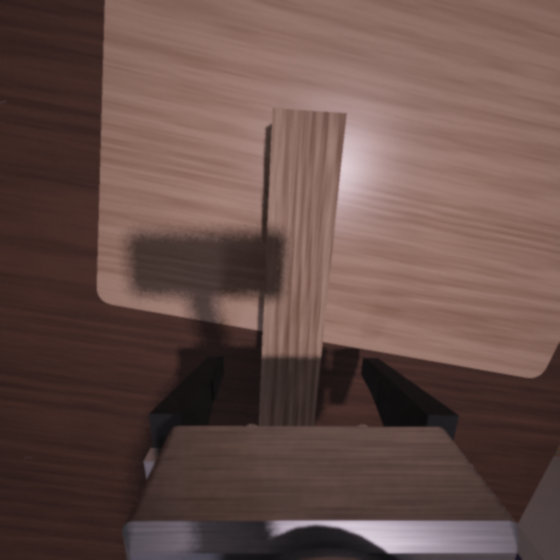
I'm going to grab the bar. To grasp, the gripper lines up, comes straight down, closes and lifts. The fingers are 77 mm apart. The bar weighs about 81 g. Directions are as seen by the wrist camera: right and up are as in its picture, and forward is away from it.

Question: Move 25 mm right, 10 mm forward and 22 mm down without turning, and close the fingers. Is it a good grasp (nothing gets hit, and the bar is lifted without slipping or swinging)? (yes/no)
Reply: no

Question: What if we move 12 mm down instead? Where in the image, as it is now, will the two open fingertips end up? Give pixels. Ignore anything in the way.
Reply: (223, 386) and (361, 387)
